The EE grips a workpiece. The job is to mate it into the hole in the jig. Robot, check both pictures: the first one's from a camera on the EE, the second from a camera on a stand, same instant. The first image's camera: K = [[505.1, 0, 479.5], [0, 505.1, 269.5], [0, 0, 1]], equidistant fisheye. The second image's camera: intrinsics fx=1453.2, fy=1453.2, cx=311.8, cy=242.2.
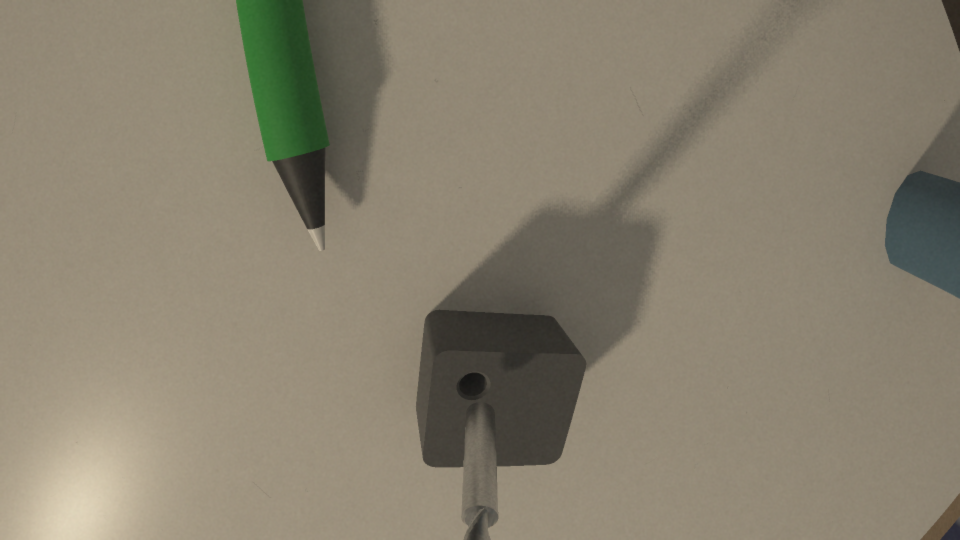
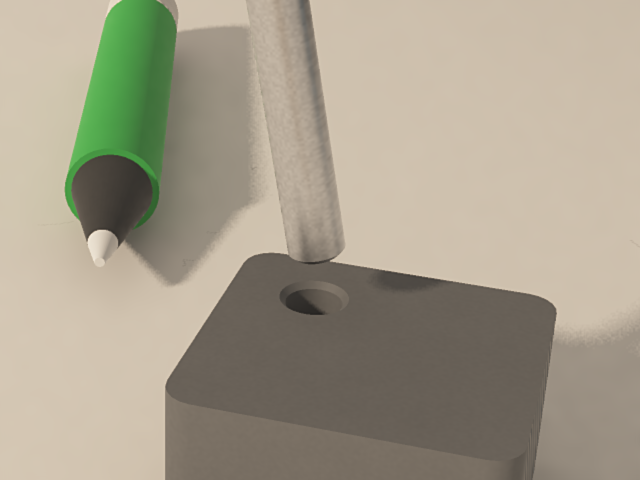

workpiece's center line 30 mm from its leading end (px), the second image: (286, 53)
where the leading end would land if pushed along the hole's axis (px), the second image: (314, 308)
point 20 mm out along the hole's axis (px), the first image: (486, 426)
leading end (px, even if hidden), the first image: (480, 412)

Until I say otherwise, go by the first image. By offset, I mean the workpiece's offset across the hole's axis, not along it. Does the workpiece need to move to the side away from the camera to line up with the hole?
No

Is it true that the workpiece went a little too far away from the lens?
Yes
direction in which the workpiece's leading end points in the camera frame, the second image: [0.14, 0.88, 0.45]
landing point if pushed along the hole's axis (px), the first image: (474, 394)
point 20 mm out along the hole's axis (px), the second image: (321, 173)
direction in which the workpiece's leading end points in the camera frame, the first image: [0.00, -0.35, 0.93]

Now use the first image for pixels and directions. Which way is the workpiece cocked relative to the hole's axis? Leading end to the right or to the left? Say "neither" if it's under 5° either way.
right

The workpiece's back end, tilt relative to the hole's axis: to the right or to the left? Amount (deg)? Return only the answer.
left, 11°
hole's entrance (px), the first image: (473, 386)
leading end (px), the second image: (317, 253)
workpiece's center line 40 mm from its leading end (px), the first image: (479, 517)
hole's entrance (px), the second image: (314, 297)

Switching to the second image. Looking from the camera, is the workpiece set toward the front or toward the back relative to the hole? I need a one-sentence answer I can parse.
It is set toward the front.
